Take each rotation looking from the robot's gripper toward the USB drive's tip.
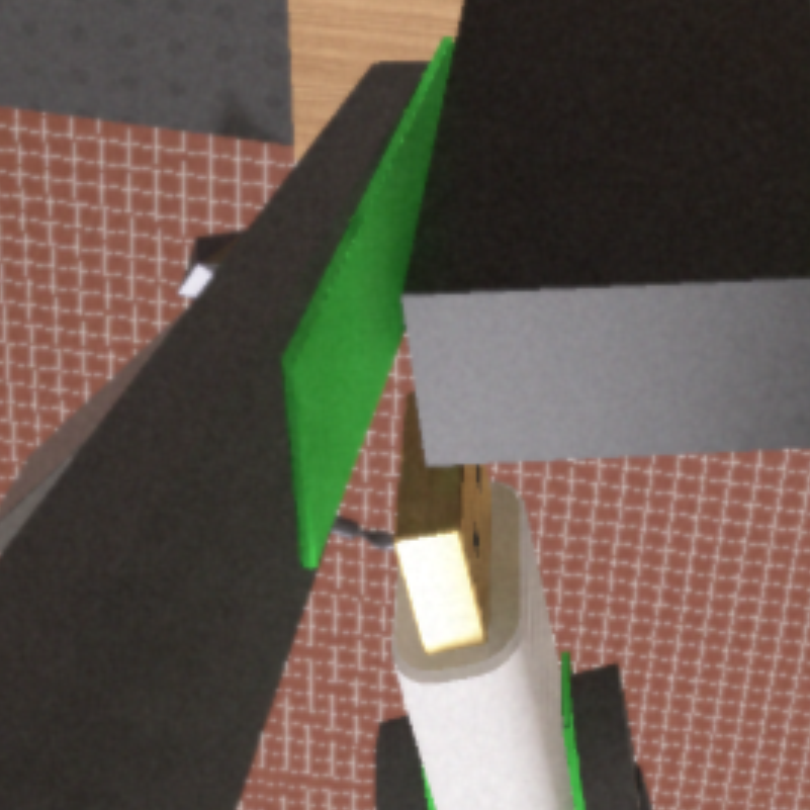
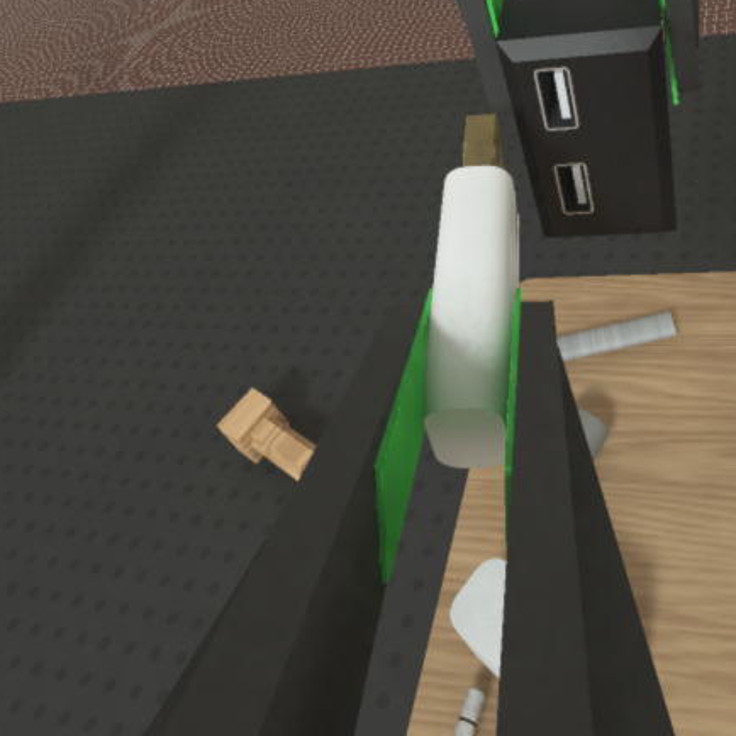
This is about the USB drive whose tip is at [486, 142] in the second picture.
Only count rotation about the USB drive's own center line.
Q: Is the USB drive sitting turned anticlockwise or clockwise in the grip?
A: Anticlockwise

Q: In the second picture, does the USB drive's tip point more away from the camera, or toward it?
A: Away

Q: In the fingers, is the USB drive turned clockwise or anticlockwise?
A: Anticlockwise
